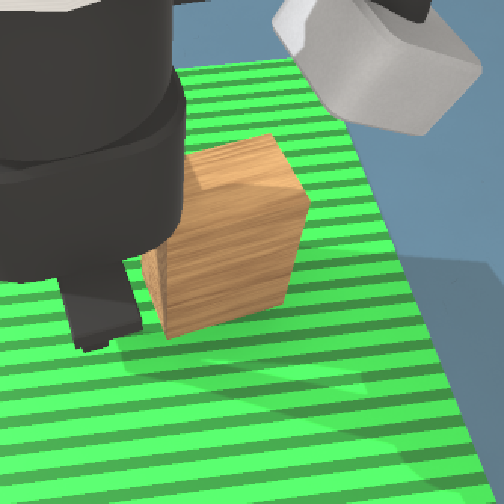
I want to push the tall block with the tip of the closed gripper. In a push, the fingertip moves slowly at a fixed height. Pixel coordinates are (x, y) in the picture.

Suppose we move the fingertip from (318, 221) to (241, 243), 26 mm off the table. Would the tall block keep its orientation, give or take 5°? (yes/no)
yes
